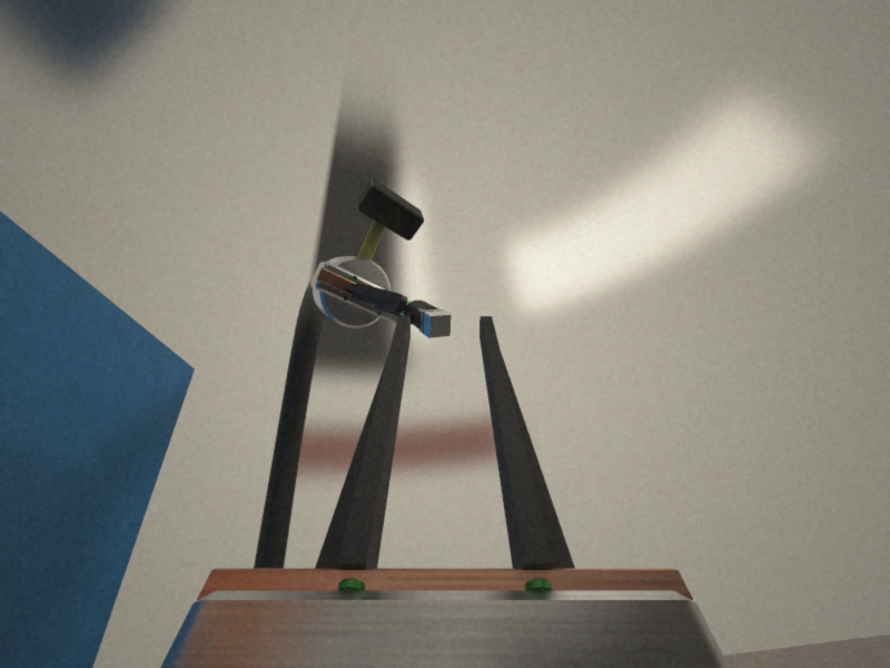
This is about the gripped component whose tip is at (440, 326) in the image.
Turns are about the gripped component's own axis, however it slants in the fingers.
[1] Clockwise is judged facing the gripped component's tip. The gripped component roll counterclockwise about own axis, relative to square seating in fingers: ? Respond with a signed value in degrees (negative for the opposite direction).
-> 28
